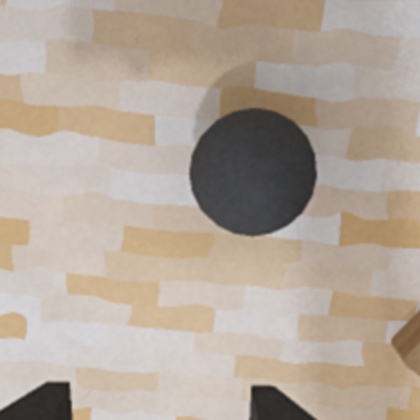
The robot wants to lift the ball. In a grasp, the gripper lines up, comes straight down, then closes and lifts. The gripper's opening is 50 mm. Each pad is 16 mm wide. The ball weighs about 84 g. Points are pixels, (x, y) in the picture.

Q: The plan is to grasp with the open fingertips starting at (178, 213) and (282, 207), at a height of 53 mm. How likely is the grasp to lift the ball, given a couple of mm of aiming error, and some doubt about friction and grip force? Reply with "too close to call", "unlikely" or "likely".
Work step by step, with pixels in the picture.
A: Way in: a finger hits the ball at (284, 198).
Answer: unlikely
